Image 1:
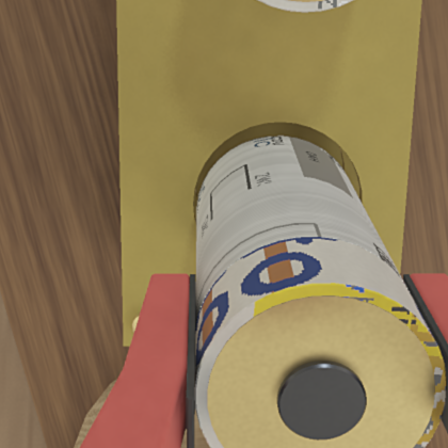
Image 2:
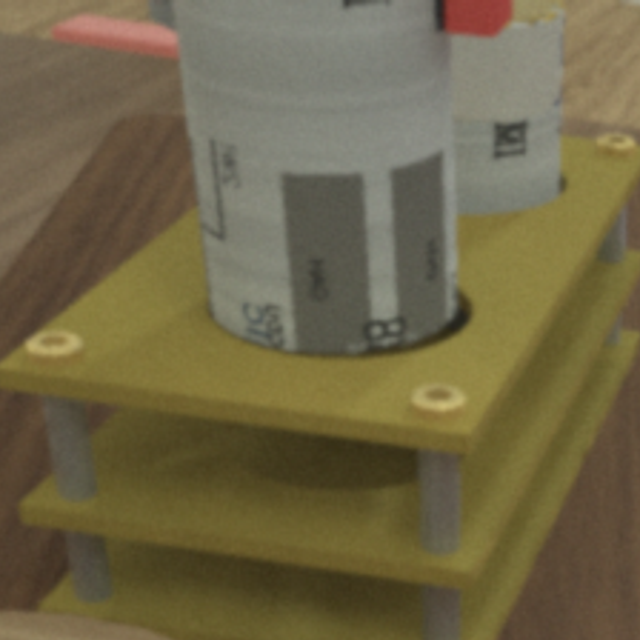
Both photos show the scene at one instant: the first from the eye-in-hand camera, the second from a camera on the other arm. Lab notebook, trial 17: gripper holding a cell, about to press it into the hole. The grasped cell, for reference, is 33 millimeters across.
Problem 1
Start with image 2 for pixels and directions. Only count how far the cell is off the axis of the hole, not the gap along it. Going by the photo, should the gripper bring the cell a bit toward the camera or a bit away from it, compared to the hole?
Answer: A bit away from the camera, 0.9 mm.
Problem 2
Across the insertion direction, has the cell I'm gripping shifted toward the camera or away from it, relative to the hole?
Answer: It has shifted toward the camera.
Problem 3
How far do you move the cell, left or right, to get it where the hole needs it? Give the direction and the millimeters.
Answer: 0.9 mm right
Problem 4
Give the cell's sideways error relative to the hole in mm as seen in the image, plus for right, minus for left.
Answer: -0.9 mm
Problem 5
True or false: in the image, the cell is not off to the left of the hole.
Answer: False
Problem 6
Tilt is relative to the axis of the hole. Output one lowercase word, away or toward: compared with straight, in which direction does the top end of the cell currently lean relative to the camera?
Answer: toward
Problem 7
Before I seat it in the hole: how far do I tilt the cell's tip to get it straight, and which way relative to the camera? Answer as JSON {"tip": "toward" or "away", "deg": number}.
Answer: {"tip": "toward", "deg": 2}
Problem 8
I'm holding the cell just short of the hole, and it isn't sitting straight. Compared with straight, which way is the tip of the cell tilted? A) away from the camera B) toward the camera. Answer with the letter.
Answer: A
